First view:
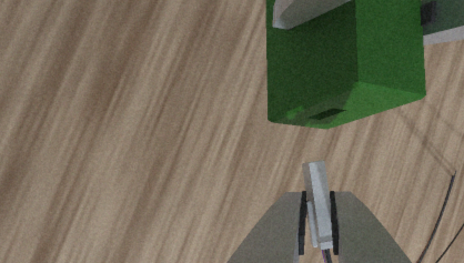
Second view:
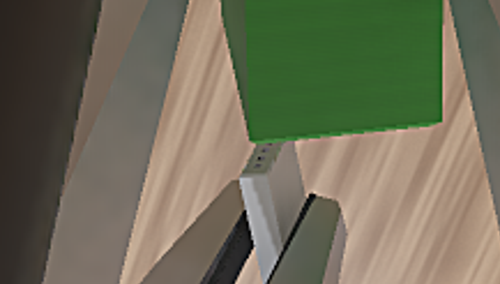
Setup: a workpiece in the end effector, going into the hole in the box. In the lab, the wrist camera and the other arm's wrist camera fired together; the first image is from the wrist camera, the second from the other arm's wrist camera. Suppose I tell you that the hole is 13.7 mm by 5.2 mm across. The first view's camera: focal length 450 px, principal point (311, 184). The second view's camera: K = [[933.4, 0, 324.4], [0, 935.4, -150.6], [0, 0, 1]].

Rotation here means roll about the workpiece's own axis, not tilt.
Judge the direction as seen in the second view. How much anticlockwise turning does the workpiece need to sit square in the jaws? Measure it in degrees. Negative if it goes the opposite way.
-11.1

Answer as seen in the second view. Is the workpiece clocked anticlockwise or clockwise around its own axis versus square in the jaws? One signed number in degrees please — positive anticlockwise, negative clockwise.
11.1

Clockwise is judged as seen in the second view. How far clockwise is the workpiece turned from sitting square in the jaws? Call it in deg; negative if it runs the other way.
-11.1

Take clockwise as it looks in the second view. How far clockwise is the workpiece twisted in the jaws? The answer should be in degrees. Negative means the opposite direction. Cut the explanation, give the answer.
-11.1
